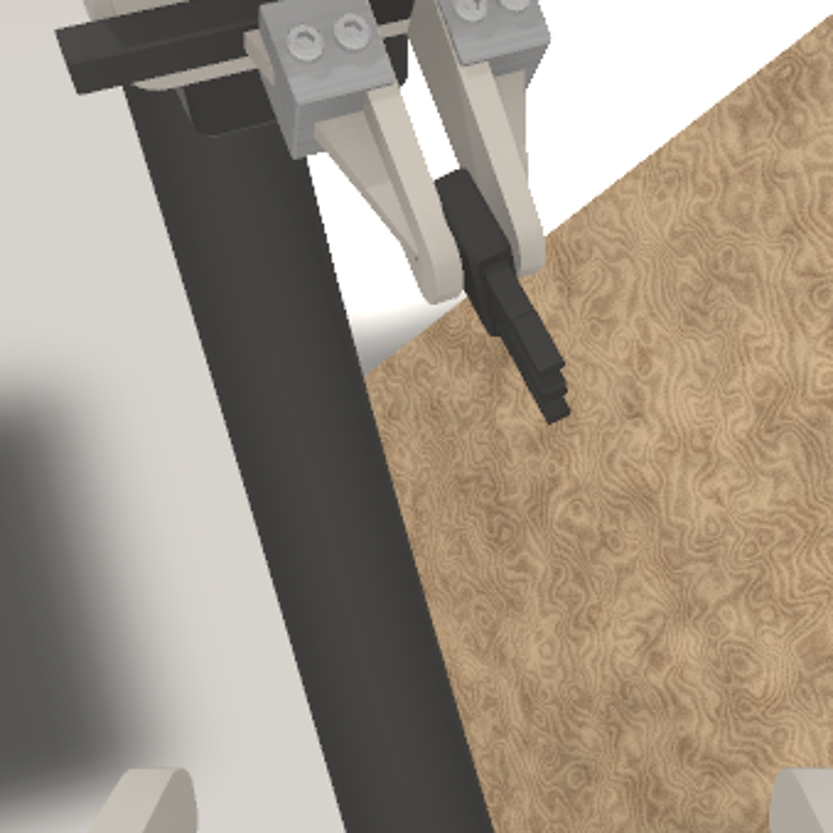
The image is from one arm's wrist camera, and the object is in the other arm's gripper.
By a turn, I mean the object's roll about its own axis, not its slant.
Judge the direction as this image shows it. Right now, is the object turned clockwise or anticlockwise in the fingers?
anticlockwise
